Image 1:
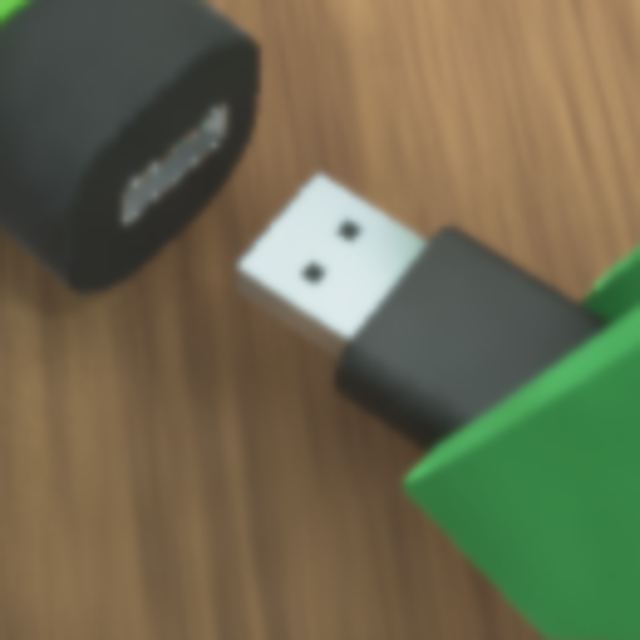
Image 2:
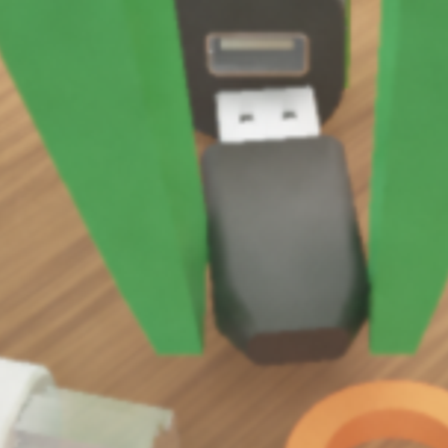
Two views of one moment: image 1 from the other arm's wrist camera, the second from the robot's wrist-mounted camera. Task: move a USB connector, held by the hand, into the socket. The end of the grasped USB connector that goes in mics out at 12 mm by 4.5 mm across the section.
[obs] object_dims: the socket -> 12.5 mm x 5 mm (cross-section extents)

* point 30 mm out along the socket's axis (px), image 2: (249, 202)
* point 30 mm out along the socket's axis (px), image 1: (432, 375)

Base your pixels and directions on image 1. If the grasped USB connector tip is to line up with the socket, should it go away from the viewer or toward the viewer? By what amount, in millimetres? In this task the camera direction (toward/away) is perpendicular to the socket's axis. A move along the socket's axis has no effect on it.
toward, 0.5 mm
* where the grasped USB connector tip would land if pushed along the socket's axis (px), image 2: (267, 54)

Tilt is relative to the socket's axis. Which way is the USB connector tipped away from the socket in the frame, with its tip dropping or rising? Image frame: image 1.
dropping

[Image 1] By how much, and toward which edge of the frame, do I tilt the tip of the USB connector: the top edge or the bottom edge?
6° toward the top edge

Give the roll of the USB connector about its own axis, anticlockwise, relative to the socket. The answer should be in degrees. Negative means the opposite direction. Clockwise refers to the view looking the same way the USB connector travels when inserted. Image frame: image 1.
0
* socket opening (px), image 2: (257, 54)
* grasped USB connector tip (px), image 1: (275, 230)
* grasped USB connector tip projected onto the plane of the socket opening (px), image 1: (184, 156)
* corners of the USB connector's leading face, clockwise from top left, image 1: (317, 170), (313, 197), (234, 290), (236, 264)

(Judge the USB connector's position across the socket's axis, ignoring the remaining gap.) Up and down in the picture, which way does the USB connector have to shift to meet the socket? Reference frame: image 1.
Down

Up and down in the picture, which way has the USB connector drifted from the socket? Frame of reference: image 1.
Up
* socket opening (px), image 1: (174, 165)
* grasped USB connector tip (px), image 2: (264, 105)

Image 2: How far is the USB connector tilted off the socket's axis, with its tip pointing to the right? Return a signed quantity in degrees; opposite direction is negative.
-6

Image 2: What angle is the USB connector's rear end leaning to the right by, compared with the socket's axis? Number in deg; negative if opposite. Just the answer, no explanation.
6
